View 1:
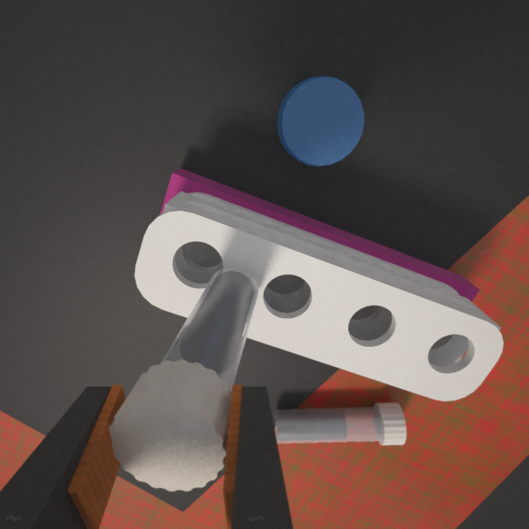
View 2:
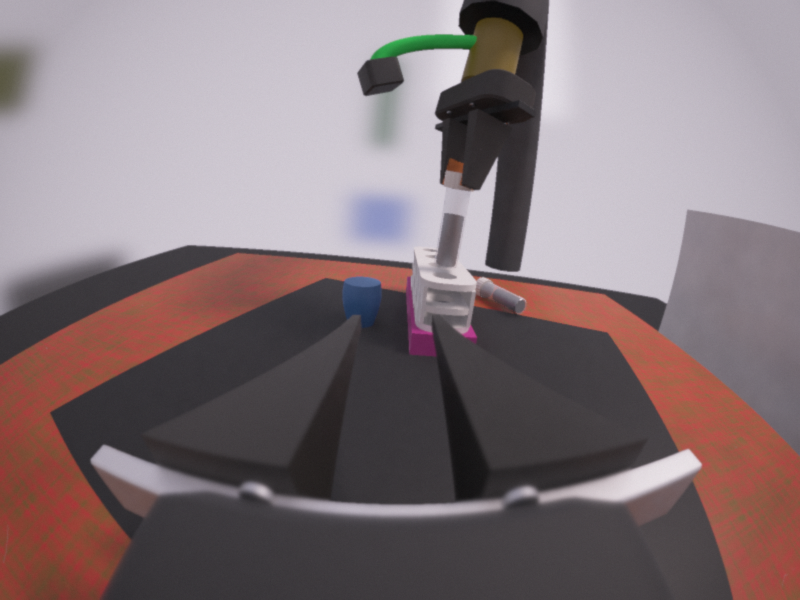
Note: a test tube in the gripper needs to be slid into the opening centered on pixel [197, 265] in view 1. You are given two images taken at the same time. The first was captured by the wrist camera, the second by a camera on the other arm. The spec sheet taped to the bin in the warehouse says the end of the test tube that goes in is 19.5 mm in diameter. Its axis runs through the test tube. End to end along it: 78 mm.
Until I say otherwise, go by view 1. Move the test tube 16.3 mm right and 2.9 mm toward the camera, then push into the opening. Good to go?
Not yet. That move goes the wrong way. Tilt the test tube's back end 6 degrees right, pivoting on its leading end. Shift the test tube 16.3 mm left and 2.9 mm toward the camera. Then slide it straight in.

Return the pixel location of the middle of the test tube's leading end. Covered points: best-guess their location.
(234, 288)

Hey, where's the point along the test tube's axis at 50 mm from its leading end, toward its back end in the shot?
(201, 365)

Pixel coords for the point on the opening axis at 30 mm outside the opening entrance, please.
(182, 298)

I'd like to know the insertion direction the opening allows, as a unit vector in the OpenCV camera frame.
[0.00, -0.36, 0.93]

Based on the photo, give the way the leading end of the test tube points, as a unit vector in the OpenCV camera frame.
[0.10, -0.36, 0.93]

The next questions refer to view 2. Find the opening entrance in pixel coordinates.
(444, 275)

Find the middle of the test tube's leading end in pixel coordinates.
(445, 265)

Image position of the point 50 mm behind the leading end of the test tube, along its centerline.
(455, 206)

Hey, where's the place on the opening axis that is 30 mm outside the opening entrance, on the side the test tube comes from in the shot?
(449, 238)

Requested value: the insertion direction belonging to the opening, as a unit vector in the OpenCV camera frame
[-0.09, 0.94, 0.32]

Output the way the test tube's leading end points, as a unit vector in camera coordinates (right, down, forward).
[-0.13, 0.90, 0.41]

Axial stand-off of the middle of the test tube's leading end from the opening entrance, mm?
5.1 mm

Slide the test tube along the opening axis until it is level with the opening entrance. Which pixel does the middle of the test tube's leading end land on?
(444, 271)

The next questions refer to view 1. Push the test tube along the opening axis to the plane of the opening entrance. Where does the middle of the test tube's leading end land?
(234, 283)

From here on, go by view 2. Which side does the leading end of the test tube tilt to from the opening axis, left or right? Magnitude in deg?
left, 3 degrees

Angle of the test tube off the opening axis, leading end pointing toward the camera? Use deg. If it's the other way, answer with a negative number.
-5

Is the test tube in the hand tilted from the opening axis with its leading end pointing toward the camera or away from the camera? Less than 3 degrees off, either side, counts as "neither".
away
